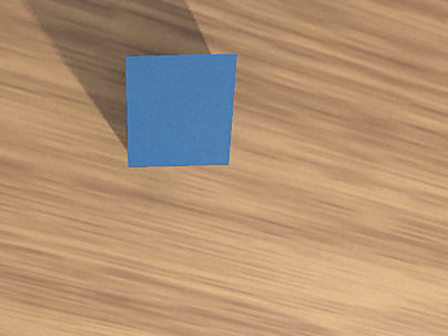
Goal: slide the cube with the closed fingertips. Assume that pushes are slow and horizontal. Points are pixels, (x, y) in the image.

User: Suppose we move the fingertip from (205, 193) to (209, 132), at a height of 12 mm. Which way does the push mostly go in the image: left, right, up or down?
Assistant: up

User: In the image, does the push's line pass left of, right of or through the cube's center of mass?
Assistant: Right of it

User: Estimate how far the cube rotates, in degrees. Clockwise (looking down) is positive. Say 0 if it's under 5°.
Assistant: -20
